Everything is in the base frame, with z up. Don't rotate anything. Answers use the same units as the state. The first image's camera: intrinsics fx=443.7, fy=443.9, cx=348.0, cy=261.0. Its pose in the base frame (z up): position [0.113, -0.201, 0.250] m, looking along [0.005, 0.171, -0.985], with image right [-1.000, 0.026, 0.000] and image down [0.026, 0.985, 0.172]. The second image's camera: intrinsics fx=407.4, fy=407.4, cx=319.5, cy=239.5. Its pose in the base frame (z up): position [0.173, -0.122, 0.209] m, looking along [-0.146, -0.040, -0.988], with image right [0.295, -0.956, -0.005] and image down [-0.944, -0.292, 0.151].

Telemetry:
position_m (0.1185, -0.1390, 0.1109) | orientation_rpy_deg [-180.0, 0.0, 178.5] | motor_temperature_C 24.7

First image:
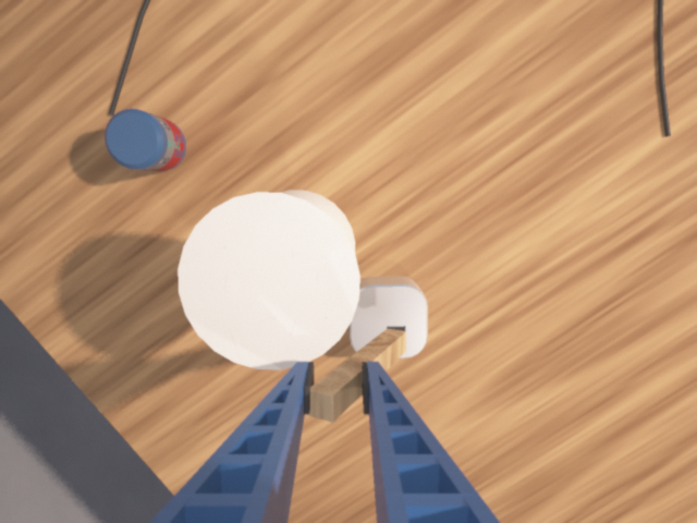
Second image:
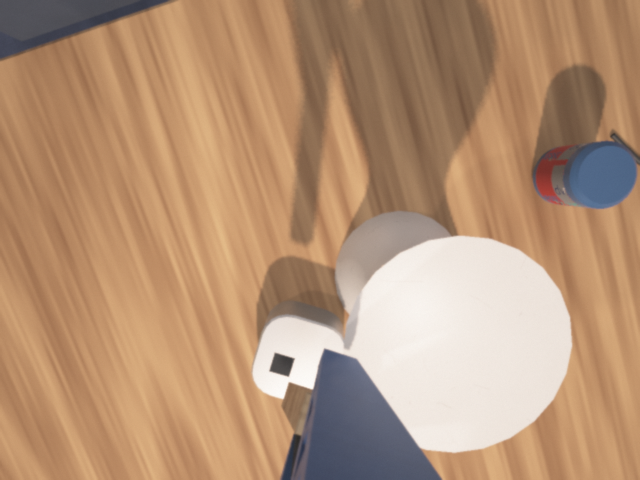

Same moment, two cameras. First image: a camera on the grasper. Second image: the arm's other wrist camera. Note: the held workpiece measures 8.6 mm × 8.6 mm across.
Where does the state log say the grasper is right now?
(0.1185, -0.1390, 0.1109)
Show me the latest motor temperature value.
24.7 C
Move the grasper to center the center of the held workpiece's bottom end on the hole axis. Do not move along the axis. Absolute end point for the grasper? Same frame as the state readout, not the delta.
(0.1161, -0.1317, 0.1109)
